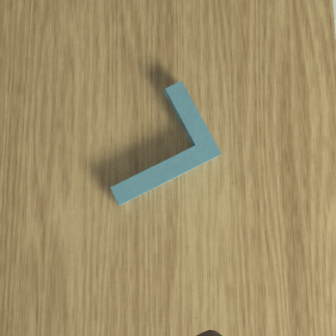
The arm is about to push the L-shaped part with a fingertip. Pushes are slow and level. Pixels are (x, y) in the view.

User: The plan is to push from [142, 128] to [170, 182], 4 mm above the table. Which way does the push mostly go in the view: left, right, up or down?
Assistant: down

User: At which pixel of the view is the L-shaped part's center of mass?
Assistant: [173, 150]

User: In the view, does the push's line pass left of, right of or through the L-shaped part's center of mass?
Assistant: Left of it

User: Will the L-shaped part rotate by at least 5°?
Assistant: Yes.
